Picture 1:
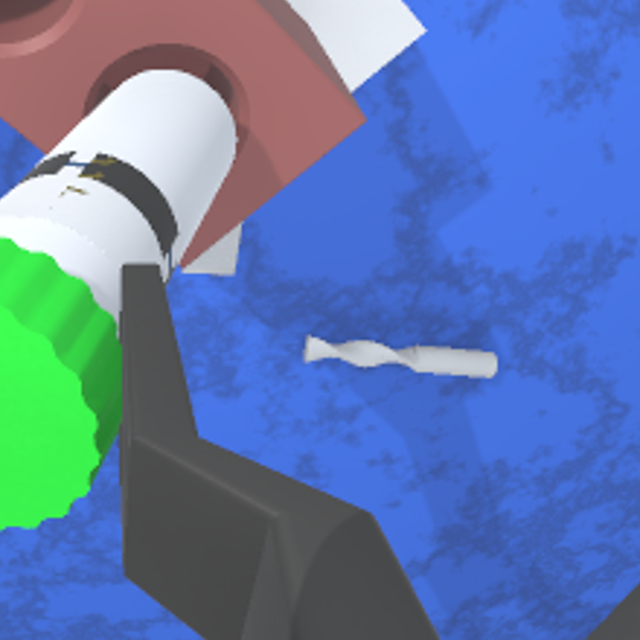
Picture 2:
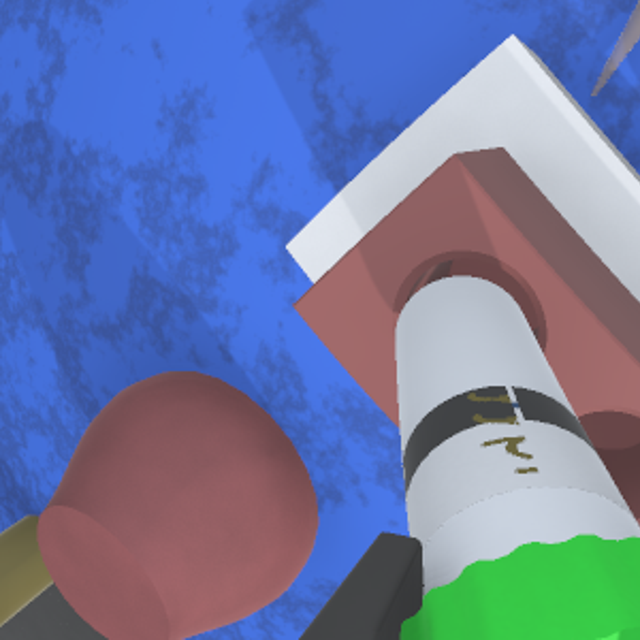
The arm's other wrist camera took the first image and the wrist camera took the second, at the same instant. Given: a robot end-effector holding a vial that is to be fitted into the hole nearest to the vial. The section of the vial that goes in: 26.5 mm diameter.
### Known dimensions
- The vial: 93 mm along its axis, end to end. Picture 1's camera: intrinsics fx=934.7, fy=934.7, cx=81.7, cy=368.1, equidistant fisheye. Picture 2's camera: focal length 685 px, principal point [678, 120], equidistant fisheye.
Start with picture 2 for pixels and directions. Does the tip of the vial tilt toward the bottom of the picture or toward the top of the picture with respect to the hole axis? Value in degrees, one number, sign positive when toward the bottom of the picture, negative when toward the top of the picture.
-7
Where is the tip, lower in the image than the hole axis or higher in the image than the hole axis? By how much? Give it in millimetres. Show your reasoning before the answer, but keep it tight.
Tip at [461, 337], hole at [467, 329]
Gap along the axis ≈ 5.7 mm
Pushed straight in, it lands at [467, 329]
Its miss has a component of 0.0 px toward the top of the picture
Scale that way ≈ 4.63 px/mm
Offset = 0.0 / 4.63 = 0.0 mm
Answer: 0.0 mm
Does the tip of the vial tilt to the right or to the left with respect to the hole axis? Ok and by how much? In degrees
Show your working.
Tip at [461, 337]
50 mm back along its center line: [503, 484]
If it were straight, that would be at [378, 445]
The difference has a component of 115.7 px to the right
At about 7.31 px/mm, that's 115.7 / 7.31 = 15.8 mm
Its tail end leans asin(15.8 / 50) = 18° that way, so its tip points to the left
Answer: 18° left
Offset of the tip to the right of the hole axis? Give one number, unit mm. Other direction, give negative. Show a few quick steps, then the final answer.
Tip at [461, 337], hole at [467, 329]
Gap along the axis ≈ 5.7 mm
Pushed straight in, it lands at [467, 329]
Its miss has a component of 0.0 px to the right
Scale that way ≈ 4.7 px/mm
Offset = 0.0 / 4.7 = 0.0 mm
Answer: 0.0
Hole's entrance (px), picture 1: [167, 121]
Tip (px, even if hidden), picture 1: [169, 134]
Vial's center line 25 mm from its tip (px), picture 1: [132, 182]
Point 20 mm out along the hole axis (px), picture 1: [175, 169]
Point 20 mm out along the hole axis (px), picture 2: [443, 360]
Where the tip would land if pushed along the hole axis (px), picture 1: [167, 121]
